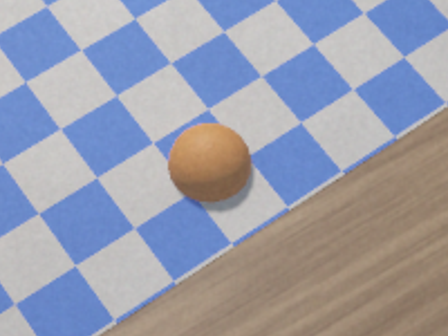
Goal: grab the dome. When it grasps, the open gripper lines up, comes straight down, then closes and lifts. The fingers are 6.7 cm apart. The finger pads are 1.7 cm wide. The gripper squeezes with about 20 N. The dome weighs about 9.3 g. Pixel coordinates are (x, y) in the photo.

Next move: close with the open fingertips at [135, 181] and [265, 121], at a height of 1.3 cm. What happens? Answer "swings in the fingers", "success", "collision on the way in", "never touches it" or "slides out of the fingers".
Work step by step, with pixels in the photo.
Way in: clear.
The fingers overlap it by 0.6 cm from their tips.
They meet a corner or a slope.
That's too steep for friction to hold.
Answer: slides out of the fingers
